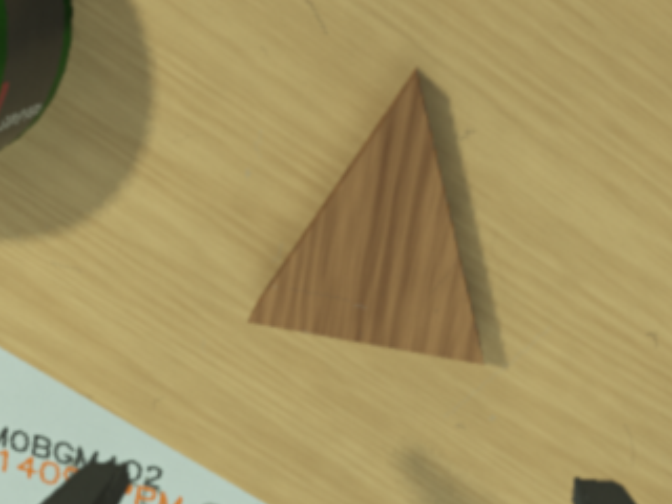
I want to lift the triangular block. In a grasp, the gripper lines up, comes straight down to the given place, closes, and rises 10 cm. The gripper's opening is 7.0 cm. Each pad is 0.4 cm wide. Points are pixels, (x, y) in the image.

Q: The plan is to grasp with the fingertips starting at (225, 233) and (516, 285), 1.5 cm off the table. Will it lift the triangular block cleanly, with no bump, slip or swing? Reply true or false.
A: false
